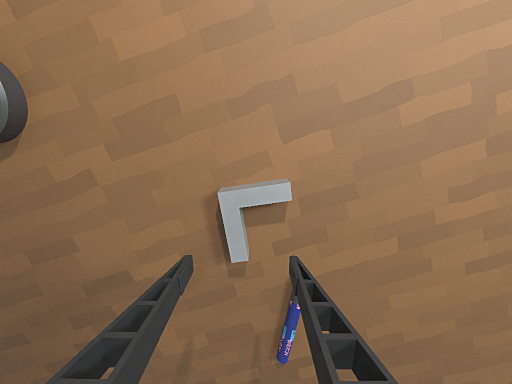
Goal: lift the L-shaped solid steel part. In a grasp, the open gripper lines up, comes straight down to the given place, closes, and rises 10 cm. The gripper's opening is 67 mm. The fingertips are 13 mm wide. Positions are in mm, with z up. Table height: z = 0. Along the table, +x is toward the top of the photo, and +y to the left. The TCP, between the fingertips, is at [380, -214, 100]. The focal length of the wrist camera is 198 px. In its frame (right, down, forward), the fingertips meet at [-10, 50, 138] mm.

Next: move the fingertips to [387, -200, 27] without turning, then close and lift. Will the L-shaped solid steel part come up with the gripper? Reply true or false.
false
